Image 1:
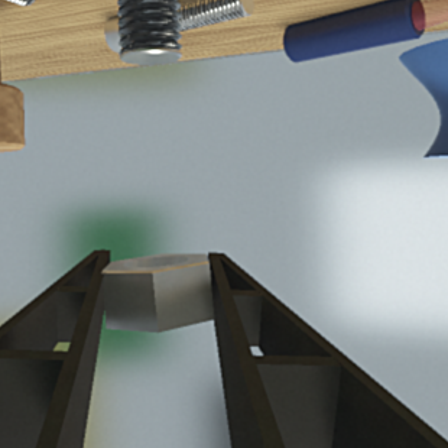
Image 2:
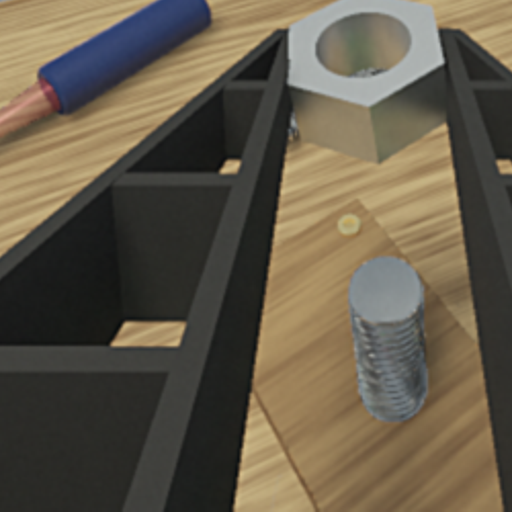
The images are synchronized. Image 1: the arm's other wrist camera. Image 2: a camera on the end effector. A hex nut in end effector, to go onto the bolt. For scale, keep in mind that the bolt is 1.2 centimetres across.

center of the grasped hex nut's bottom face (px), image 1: [156, 261]
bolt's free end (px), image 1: [150, 59]
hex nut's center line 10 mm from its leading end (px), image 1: [161, 315]
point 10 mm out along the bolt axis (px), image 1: [152, 112]
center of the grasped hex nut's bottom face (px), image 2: [372, 101]
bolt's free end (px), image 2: [385, 287]
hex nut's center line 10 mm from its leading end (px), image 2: [363, 44]
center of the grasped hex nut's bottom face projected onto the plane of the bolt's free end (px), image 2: [385, 274]
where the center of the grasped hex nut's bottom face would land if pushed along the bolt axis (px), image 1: [150, 61]
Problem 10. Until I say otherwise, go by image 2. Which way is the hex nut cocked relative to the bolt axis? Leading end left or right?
right
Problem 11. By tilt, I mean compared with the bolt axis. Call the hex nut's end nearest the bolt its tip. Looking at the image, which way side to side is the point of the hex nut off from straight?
Right
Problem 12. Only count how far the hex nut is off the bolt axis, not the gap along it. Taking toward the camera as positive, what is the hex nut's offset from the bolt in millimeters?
-2 mm
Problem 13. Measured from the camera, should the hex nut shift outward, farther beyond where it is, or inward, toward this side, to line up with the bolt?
Inward
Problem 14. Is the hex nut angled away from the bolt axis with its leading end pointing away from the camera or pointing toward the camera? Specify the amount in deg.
0 degrees
